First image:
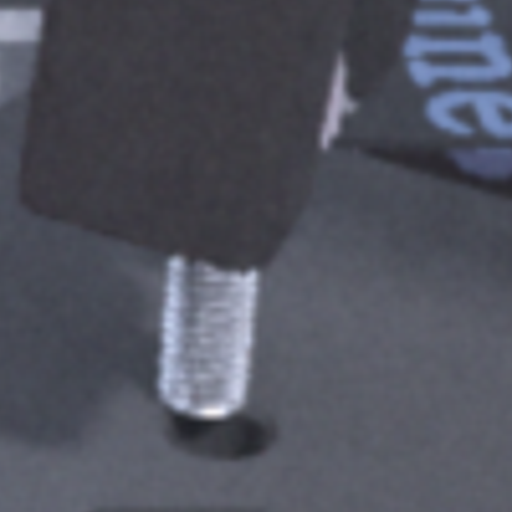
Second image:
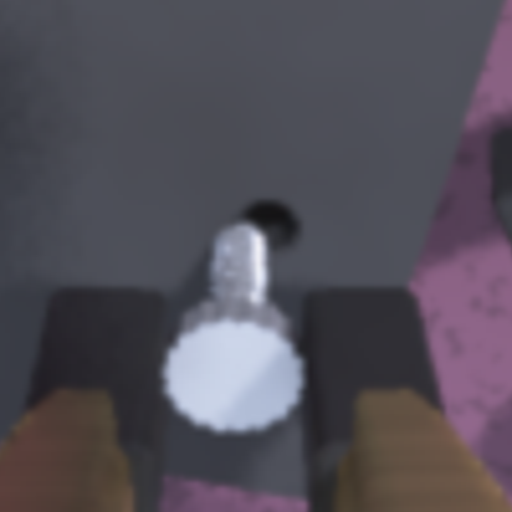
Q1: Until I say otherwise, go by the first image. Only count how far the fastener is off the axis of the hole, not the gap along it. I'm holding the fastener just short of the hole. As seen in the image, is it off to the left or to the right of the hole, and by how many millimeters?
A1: To the left, 1.0 mm
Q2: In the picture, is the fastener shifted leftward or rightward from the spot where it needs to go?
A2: It's shifted leftward.
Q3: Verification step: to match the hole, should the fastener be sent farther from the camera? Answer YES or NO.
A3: NO
